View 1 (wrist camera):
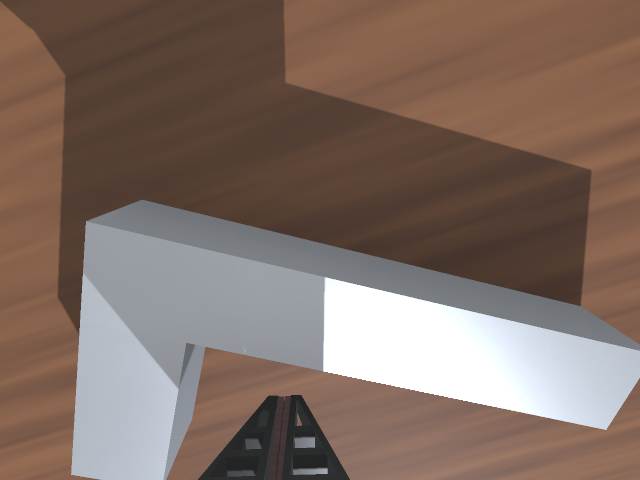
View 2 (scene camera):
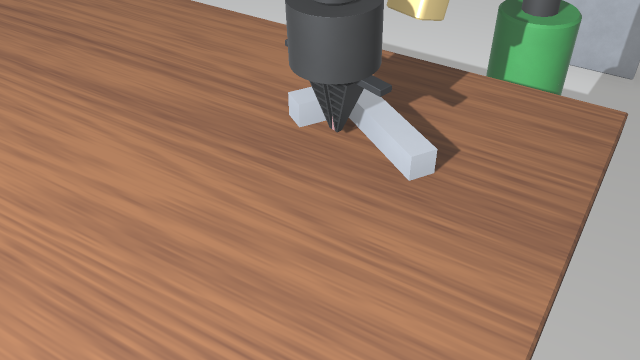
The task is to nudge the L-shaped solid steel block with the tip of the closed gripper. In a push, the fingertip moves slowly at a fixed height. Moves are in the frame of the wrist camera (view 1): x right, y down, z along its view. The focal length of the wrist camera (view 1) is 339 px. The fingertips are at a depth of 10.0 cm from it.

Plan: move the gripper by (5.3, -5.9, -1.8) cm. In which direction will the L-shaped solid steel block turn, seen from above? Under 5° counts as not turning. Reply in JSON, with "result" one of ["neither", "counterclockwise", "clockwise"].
{"result": "counterclockwise"}
